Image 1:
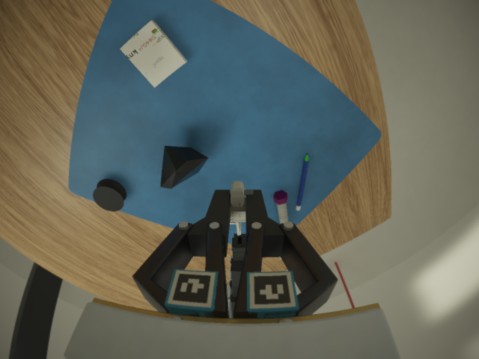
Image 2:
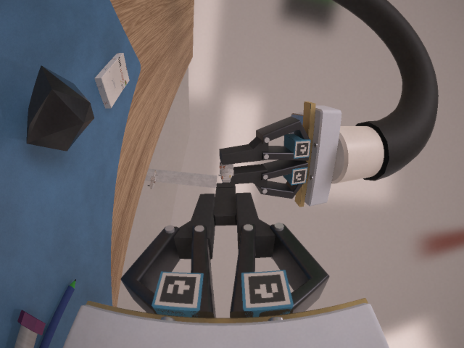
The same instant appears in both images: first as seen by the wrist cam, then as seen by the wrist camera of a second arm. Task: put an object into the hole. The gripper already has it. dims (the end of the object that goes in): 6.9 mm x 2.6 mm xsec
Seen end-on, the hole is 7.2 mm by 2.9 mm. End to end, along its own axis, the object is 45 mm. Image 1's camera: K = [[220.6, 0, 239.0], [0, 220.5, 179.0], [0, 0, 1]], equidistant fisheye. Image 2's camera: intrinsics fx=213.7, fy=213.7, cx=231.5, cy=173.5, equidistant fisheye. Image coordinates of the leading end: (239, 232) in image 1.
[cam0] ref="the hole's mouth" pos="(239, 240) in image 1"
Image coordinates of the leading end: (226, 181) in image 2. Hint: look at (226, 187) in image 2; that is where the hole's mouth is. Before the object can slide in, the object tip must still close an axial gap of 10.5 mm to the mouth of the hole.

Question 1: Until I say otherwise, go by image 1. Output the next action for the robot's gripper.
It's lined up and straight, so slide it straight in.
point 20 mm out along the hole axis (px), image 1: (239, 223)
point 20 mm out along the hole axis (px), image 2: (226, 175)
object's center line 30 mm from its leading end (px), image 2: (226, 165)
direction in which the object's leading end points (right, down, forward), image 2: [0.01, 0.44, -0.90]
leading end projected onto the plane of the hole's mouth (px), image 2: (226, 187)
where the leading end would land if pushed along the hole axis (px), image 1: (239, 240)
